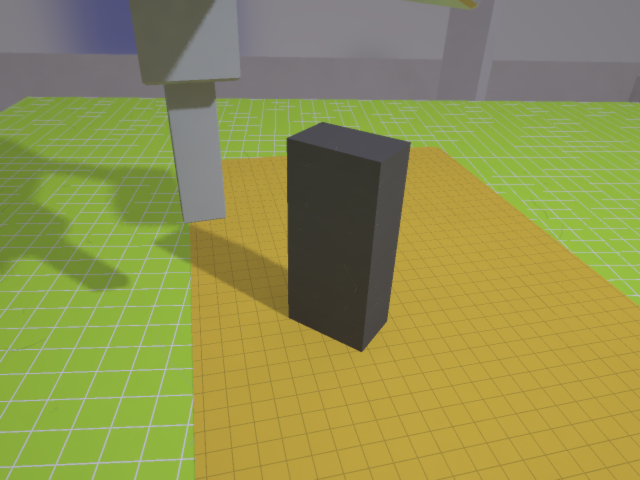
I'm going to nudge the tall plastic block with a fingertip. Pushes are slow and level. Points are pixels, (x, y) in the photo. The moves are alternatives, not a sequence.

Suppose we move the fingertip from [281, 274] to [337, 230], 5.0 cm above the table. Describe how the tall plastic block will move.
It starts to tip over.

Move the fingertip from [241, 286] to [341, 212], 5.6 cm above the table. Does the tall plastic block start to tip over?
Yes.

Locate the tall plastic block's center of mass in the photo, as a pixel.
[342, 240]
